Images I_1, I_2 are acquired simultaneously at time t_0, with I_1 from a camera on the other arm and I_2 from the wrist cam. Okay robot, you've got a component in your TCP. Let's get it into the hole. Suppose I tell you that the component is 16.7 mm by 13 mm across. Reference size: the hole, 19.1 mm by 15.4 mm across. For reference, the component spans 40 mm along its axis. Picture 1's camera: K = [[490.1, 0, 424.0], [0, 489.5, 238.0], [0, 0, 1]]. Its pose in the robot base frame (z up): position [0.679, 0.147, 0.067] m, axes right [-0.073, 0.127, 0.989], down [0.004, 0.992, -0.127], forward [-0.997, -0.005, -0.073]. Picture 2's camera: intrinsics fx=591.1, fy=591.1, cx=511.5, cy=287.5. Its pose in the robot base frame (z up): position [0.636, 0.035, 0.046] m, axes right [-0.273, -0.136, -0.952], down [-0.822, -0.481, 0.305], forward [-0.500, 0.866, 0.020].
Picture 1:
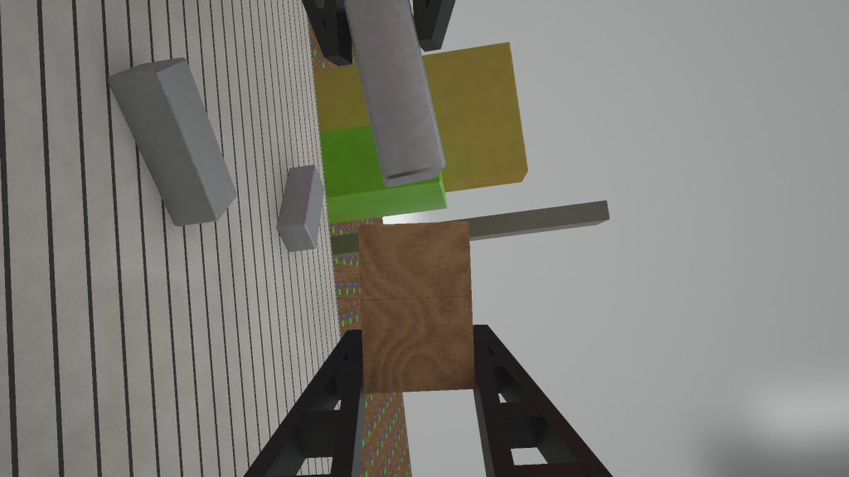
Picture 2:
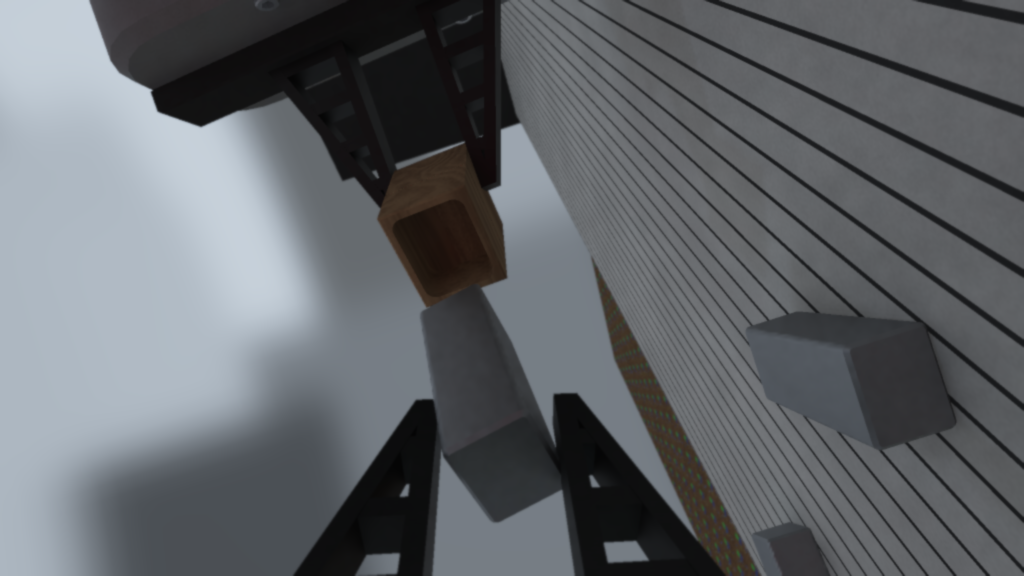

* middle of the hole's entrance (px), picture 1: (413, 224)
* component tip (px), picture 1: (413, 178)
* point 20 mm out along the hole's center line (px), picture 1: (409, 120)
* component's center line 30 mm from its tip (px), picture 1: (383, 43)
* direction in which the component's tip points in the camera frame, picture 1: [0.22, 0.98, 0.01]
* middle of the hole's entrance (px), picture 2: (444, 250)
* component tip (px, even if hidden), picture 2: (466, 328)
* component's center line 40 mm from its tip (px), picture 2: (509, 470)
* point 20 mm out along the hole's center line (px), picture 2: (438, 302)
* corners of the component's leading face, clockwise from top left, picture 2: (421, 312), (475, 284), (508, 343), (458, 369)
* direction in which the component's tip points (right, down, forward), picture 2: [-0.21, -0.43, 0.88]
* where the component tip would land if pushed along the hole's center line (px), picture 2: (467, 300)
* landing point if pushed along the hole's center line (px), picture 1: (415, 226)
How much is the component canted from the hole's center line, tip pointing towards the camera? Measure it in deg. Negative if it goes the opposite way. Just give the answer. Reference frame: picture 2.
-5
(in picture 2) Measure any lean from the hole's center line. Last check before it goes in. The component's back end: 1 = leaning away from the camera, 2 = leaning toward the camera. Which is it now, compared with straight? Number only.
2
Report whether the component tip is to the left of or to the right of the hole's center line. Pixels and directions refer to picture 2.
right
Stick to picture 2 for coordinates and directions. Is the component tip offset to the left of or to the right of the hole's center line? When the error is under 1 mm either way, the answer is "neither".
right
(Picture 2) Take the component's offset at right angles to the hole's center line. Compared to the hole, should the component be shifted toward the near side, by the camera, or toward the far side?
Toward the near side, 11.6 mm.
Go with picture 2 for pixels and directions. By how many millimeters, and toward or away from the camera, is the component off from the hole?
11.6 mm away from the camera.
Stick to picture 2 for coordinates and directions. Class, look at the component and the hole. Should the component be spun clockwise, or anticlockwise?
clockwise
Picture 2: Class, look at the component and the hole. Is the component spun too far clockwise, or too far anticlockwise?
anticlockwise
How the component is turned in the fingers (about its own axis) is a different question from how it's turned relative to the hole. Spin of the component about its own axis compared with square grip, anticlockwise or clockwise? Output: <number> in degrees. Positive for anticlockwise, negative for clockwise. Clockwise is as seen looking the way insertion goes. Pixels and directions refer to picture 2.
24
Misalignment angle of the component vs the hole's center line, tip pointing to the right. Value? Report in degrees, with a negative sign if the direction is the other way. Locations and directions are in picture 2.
-9
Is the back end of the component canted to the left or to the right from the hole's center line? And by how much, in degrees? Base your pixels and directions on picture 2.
right, 9°
